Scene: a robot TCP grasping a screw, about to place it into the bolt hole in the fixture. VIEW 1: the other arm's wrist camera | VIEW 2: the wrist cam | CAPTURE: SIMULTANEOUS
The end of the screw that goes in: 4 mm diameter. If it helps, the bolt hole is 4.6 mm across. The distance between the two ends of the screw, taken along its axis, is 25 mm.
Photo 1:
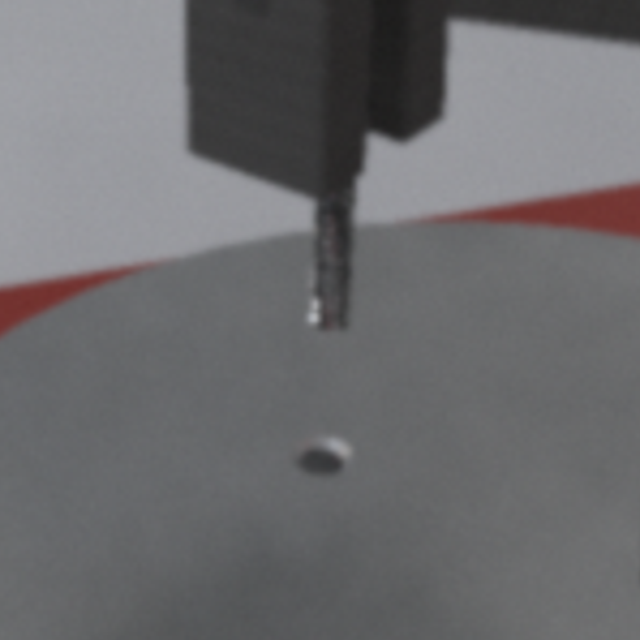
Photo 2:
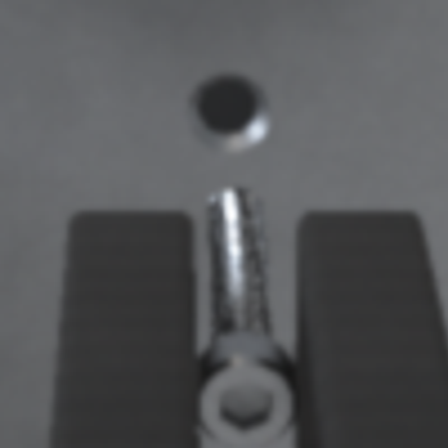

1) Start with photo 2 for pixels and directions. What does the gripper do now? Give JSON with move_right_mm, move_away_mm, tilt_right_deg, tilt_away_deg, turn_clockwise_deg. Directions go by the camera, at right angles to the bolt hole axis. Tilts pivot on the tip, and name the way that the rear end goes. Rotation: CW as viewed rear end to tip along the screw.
{"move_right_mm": -0.1, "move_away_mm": -0.1, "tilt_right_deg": 0, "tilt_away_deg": 0, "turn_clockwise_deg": 0}
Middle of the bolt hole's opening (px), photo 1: (321, 455)
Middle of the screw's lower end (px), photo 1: (329, 323)
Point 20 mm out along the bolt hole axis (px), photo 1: (330, 287)
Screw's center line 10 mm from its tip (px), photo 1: (333, 236)
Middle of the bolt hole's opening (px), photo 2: (228, 112)
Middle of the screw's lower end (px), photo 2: (235, 211)
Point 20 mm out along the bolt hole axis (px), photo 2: (235, 239)
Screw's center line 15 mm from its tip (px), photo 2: (241, 320)
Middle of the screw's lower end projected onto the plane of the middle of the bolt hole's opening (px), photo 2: (229, 113)
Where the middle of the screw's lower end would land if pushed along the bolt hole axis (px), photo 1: (322, 455)
